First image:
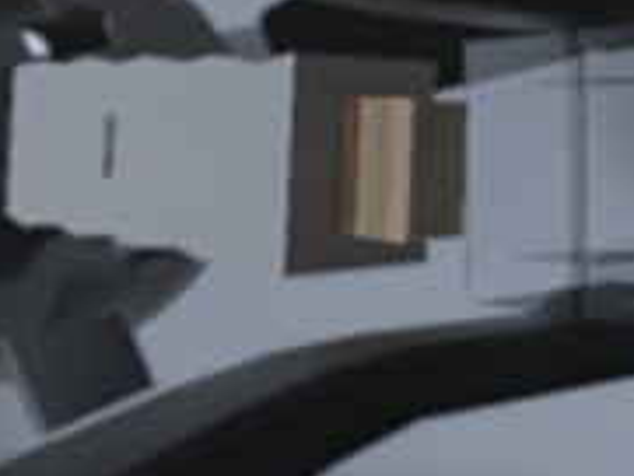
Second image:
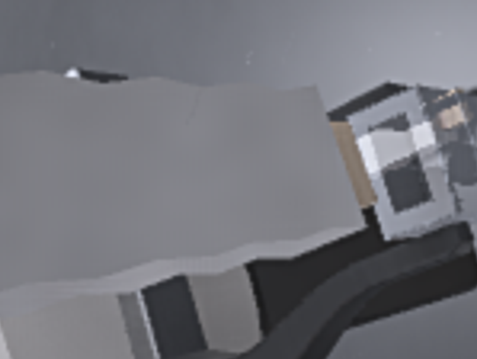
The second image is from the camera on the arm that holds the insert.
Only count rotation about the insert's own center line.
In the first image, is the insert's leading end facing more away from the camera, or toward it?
Toward
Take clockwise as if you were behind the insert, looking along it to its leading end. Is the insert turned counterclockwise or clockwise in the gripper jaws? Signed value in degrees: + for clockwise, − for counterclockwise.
-19
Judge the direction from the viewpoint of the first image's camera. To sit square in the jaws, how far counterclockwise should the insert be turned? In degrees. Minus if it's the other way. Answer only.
19
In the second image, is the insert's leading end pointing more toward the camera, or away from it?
Away
